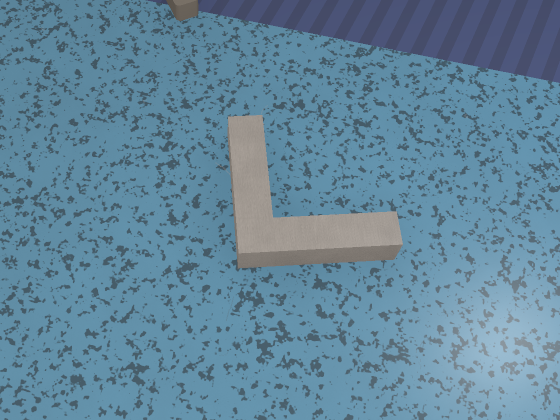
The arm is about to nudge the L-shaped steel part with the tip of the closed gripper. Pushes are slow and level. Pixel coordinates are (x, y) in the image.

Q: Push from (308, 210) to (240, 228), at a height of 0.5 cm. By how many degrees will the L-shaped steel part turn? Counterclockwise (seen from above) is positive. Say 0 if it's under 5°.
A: 0
